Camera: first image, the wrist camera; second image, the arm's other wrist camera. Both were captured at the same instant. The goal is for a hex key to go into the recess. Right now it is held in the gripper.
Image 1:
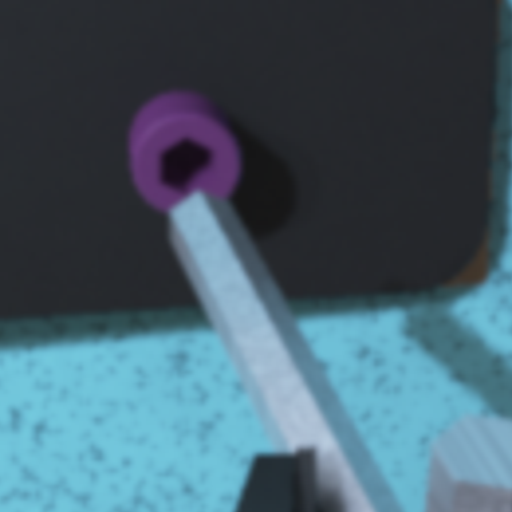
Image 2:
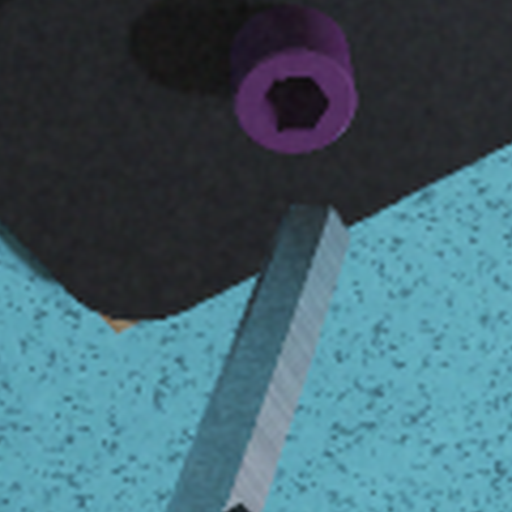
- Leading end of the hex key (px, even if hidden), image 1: x=198, y=218
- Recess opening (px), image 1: x=187, y=167
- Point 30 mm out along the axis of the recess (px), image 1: x=207, y=267
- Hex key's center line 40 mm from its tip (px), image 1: x=328, y=464
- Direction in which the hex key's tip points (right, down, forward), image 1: [-0.36, -0.56, 0.75]
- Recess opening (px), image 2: x=294, y=104
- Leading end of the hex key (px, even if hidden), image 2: x=314, y=230
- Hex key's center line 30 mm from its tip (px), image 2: x=237, y=443
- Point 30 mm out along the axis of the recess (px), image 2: x=313, y=292
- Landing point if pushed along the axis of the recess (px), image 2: x=301, y=112
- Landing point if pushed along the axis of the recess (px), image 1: x=186, y=156
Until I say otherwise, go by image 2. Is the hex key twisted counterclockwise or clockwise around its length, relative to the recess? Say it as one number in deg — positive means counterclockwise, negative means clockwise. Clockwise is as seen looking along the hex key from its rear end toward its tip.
0
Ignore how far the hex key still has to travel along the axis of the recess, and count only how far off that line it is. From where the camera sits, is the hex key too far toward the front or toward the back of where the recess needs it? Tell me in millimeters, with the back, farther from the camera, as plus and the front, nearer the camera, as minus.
+1.1 mm
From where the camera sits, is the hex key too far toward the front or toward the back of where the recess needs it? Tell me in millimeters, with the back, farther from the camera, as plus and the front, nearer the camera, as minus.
+1.1 mm
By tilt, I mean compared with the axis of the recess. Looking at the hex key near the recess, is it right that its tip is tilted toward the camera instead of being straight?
No
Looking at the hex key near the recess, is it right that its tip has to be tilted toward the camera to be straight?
Yes
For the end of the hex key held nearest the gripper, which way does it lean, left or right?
left
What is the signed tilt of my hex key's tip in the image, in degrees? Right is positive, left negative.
14°
